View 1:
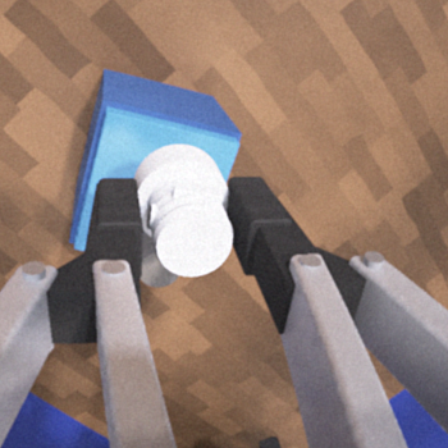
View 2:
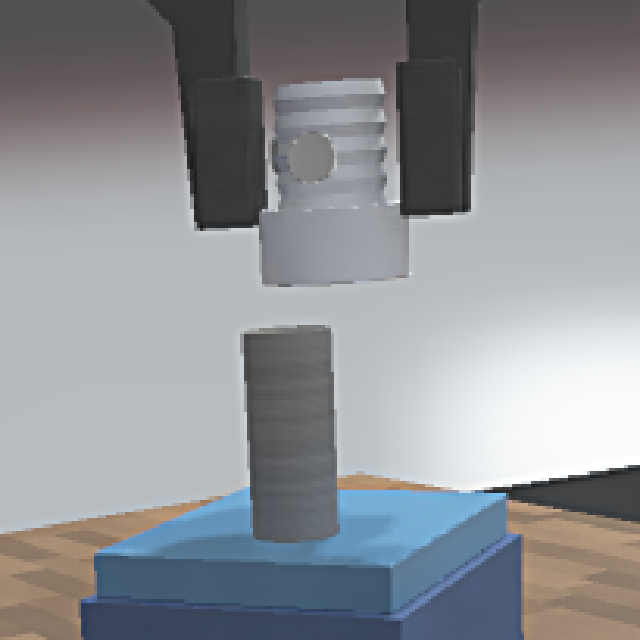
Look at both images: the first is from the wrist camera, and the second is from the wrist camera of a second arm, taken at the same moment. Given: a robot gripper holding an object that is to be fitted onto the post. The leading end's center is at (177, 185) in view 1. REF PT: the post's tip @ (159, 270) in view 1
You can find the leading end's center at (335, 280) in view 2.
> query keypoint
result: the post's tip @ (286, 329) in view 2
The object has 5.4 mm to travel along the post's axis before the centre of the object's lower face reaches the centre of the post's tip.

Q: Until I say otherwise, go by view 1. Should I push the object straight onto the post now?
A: Not yet. Move the object 11.1 mm to the left and 32.6 mm away from the viewer. Then push it straight on.
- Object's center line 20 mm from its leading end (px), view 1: (186, 218)
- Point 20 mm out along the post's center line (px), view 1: (165, 307)
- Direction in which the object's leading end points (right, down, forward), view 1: [-0.05, -0.46, 0.89]
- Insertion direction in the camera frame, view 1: [-0.05, -0.46, 0.89]
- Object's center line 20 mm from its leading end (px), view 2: (331, 163)
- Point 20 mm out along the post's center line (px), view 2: (280, 201)
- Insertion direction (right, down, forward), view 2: [0.07, 0.96, 0.26]
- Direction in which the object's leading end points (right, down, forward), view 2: [0.07, 0.96, 0.26]
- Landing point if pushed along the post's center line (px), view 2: (336, 310)
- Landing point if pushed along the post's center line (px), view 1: (174, 178)
